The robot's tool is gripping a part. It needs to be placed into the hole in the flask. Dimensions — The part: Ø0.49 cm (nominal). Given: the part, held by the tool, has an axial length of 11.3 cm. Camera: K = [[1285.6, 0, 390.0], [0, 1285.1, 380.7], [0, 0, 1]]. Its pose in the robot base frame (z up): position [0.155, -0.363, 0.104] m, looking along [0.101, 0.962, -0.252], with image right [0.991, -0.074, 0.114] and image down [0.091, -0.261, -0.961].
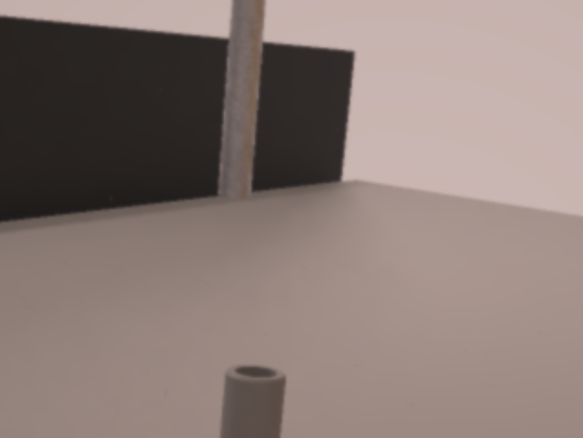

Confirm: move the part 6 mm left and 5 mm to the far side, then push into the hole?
No. That move goes the wrong way. Tilt the part's top 8 degrees to the far side, pivoting on its tip. Shift the part 6 mm right and 5 mm to the far side. Then guide it straight in.

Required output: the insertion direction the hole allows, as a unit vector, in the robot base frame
[0.00, 0.00, -1.00]

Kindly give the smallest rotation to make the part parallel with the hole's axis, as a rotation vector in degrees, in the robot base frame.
[-8, 0, 0]

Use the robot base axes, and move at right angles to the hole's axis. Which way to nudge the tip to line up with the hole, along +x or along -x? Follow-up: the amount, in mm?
+x, 6 mm

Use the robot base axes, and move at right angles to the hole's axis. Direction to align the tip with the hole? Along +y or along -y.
+y

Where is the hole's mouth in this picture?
(256, 372)

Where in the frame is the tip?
(234, 194)

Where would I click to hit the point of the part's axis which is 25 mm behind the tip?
(246, 29)

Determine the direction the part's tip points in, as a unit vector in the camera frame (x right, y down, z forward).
[-0.12, 0.91, 0.39]

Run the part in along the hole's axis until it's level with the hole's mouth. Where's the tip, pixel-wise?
(219, 376)
